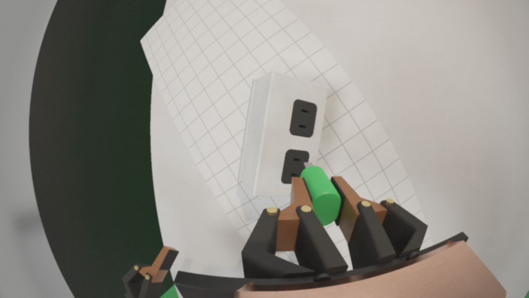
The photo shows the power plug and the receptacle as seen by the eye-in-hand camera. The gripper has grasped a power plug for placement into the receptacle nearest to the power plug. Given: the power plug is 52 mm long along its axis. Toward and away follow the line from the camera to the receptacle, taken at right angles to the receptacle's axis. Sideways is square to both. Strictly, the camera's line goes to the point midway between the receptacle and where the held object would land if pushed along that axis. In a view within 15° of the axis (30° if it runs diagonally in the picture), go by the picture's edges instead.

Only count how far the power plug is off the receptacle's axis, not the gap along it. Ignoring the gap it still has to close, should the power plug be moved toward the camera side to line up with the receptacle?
Yes

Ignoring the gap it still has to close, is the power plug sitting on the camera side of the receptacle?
No

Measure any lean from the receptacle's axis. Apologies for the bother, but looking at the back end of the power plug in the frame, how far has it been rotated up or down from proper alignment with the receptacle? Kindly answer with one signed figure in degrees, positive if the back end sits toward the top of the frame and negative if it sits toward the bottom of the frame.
-17°

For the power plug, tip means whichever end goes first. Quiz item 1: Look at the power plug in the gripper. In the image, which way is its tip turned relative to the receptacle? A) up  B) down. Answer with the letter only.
A

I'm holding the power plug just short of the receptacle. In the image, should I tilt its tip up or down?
Down

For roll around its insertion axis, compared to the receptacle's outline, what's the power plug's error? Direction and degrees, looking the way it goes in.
Counterclockwise 11°

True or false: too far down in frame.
False

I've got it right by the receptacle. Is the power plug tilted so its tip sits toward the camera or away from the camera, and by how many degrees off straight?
Tip away from the camera, 13°
